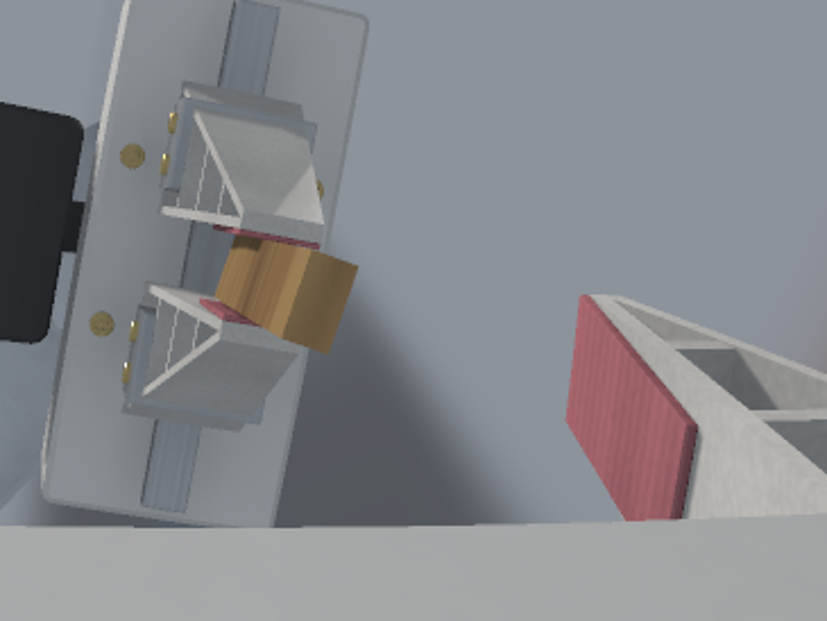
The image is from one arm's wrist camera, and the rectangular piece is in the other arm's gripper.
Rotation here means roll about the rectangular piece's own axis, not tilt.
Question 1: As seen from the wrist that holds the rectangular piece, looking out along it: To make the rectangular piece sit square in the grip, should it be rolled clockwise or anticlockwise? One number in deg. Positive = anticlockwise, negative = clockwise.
-8.5
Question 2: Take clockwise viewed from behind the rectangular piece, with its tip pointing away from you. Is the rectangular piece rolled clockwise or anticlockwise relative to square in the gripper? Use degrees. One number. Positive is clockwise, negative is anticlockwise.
-8.5
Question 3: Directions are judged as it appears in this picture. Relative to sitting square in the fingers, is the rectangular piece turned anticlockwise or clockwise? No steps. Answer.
clockwise
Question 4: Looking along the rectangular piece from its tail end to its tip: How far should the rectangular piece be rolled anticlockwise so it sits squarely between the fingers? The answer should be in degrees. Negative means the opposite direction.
-8.5
